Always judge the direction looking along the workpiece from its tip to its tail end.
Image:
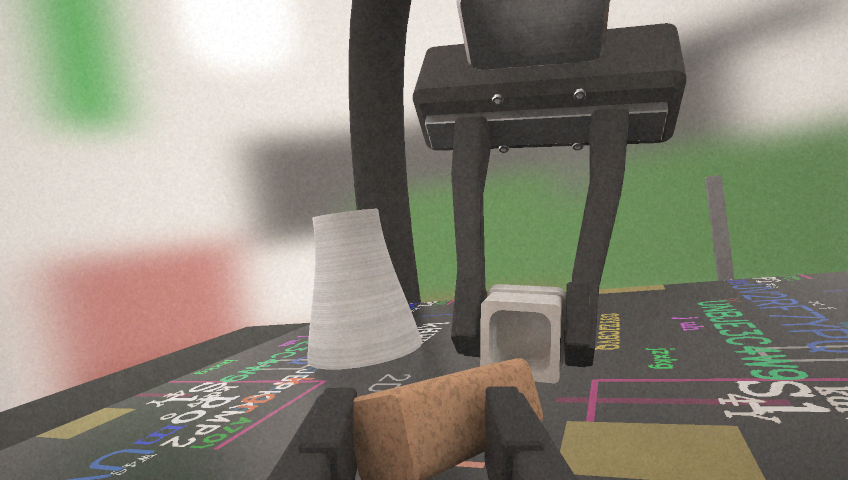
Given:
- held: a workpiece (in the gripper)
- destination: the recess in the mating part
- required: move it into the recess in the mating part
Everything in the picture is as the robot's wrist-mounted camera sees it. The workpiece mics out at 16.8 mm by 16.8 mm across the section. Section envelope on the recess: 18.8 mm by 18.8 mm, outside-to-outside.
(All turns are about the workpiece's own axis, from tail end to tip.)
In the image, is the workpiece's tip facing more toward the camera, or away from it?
away

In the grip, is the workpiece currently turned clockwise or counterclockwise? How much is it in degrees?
16° clockwise
